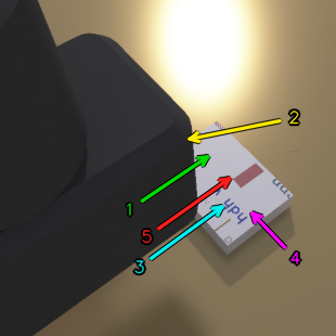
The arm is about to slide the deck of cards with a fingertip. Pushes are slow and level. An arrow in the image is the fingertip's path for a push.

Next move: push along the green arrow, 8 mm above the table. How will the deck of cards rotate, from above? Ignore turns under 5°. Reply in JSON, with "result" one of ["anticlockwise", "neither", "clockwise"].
{"result": "clockwise"}
